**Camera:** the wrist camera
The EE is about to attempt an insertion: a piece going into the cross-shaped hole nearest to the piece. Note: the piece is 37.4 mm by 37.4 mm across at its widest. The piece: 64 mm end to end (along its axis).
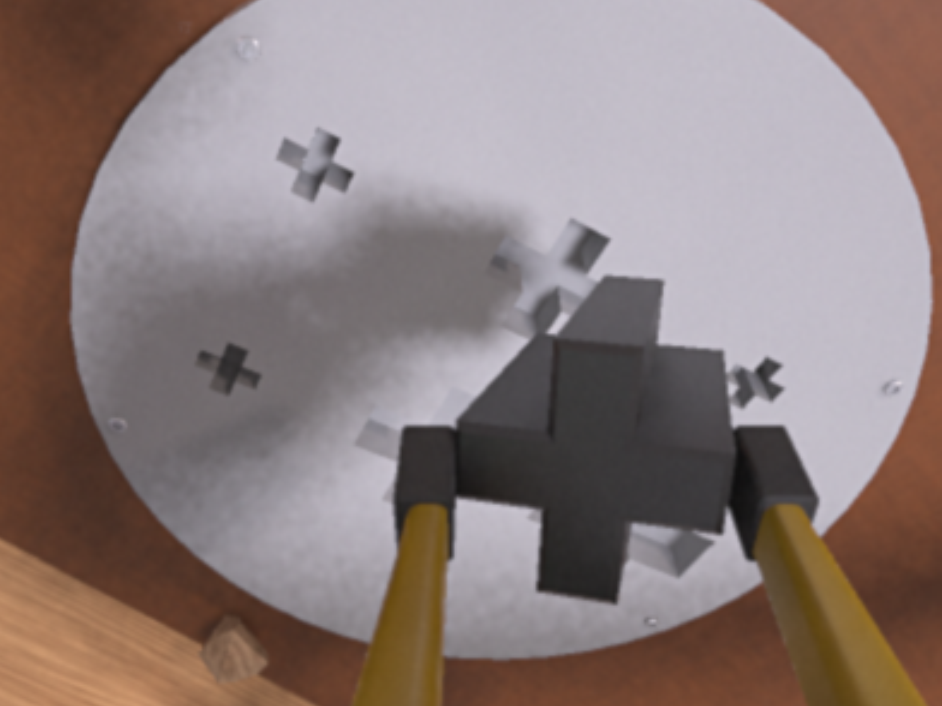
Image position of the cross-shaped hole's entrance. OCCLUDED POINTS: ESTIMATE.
(554,284)
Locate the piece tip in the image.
(625,367)
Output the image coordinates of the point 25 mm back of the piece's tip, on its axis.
(613,401)
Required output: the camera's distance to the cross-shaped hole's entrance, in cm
24.1 cm
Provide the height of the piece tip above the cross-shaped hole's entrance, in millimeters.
69.5
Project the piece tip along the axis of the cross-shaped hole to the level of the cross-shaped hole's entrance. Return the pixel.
(591,224)
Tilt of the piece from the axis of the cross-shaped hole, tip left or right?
right
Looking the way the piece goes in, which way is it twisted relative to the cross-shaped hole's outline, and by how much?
Counterclockwise, 28.4°
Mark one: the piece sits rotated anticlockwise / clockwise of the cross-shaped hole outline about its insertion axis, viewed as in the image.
anticlockwise
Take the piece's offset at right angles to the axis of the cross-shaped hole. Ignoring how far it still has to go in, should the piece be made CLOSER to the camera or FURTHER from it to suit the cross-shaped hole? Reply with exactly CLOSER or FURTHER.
FURTHER
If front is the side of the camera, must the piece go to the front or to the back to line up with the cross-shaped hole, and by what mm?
To the back, 15.6 mm.
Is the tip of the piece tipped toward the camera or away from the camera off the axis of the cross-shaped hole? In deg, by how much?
22.4 deg away
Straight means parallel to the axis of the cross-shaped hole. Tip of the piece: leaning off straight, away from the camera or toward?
Away
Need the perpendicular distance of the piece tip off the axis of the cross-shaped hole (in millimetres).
20.3
